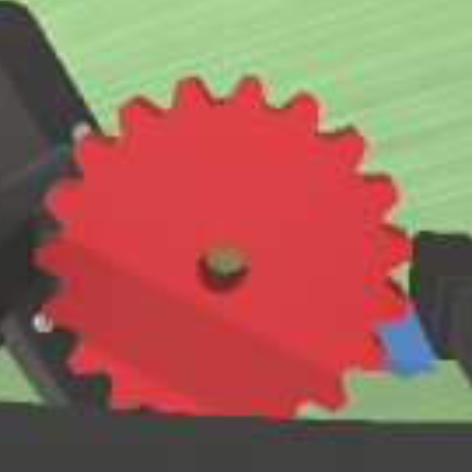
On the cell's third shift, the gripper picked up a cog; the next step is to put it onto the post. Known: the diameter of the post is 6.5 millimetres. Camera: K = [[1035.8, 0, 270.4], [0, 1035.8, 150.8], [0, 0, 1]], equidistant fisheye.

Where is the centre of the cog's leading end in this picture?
(225, 254)

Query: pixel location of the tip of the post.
(225, 253)

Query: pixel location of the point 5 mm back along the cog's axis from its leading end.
(223, 262)

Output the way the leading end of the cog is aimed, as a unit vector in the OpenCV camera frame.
[0.01, -0.14, 0.99]

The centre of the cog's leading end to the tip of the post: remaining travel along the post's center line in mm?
Unclear from nearly end-on: probably 0 to 16 mm. A side view would help.

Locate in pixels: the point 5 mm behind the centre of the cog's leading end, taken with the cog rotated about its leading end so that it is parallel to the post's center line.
(223, 262)

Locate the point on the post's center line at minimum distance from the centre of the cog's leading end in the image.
(224, 257)

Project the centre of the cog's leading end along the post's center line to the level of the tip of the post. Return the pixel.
(226, 250)

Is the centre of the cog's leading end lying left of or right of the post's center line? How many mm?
0.1 mm right

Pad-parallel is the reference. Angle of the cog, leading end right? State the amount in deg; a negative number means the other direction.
0
